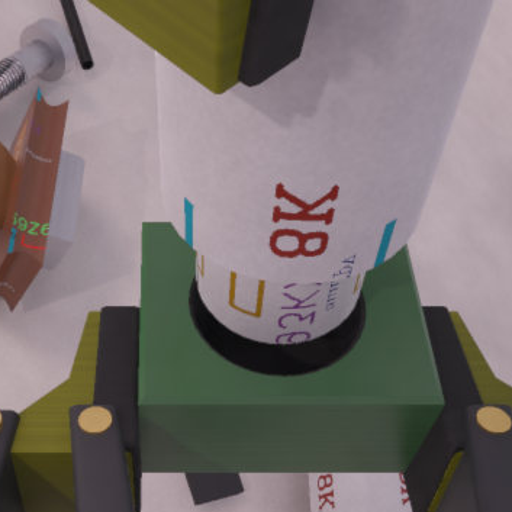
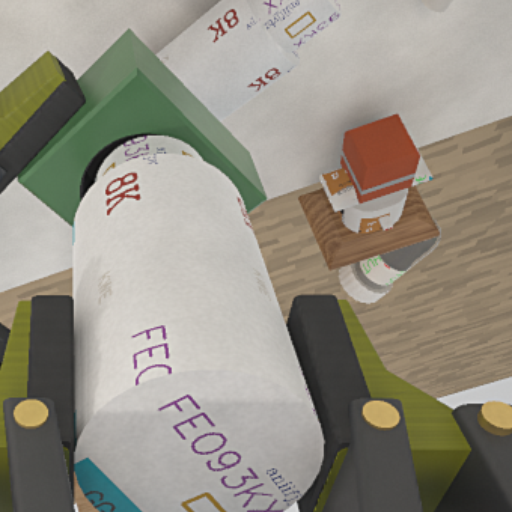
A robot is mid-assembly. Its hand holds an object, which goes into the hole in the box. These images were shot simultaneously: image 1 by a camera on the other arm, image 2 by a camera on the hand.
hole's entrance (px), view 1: (276, 302)
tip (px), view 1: (277, 282)
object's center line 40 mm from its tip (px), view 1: (310, 40)
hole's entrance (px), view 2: (141, 190)
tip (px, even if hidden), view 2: (151, 186)
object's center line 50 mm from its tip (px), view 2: (174, 329)
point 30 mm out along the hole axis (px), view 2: (153, 270)
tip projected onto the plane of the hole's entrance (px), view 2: (150, 182)
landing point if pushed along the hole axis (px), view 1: (275, 288)

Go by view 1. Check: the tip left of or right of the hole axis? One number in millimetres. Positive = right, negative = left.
-0.6

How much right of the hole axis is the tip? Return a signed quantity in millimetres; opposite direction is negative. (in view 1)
-0.6

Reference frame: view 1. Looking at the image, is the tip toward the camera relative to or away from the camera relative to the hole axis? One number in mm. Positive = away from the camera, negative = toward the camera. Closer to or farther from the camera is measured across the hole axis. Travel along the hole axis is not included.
2.6

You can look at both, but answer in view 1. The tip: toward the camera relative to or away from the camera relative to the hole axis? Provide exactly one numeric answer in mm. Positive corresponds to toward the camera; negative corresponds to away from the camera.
-2.6

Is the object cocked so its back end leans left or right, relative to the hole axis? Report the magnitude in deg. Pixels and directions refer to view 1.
left, 2 deg

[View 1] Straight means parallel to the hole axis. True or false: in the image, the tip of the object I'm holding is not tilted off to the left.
True
